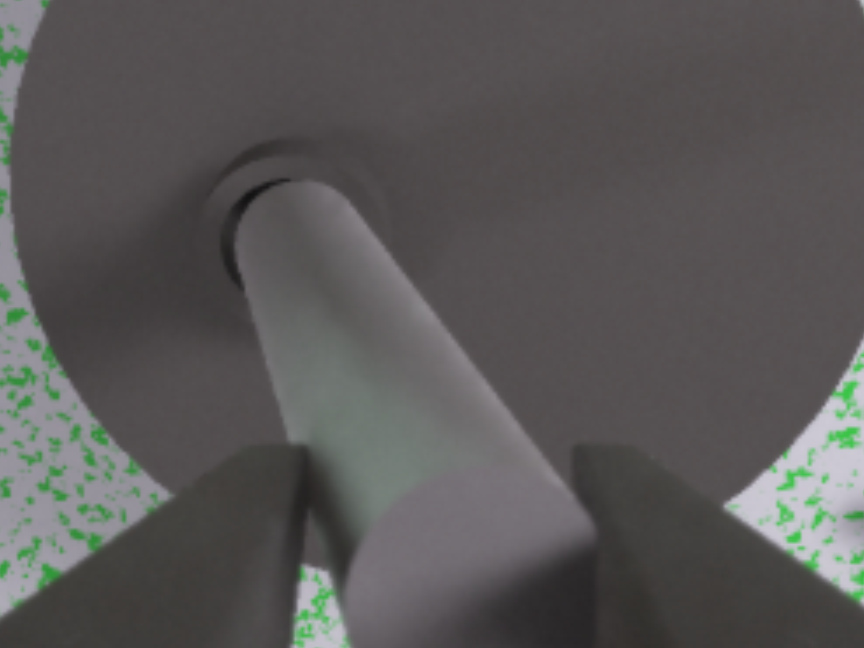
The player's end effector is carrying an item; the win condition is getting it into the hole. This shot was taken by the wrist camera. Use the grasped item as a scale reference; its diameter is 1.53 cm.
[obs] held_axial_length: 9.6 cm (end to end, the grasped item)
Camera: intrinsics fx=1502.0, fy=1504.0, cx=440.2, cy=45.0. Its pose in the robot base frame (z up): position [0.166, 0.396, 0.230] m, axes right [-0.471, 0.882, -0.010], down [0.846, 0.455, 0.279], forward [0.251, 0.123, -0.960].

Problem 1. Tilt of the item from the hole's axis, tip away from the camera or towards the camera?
Away
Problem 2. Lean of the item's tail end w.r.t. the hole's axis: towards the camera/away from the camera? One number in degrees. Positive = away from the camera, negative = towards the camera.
-14
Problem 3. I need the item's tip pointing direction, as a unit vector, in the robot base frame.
[0.27, -0.09, -0.96]
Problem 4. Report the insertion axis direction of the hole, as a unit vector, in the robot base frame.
[0.00, 0.00, -1.00]
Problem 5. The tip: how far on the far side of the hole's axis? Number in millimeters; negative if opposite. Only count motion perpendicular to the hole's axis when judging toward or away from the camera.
-4.1
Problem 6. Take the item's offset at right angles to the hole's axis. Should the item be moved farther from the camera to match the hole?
Yes
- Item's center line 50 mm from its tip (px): [360, 364]
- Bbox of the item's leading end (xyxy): [235, 180, 363, 307]
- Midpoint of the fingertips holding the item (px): [440, 468]
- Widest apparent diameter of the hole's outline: 144 px
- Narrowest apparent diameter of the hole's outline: 132 px
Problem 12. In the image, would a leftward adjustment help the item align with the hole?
Yes
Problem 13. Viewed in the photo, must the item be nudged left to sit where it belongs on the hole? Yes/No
Yes
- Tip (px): [299, 243]
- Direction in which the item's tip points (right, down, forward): [-0.20, -0.08, 0.98]
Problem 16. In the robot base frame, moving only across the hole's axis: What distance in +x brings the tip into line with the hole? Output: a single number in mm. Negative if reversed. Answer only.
4.2
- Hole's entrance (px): [292, 245]
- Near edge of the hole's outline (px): [308, 180]
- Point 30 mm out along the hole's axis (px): [262, 362]
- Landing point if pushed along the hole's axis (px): [306, 217]
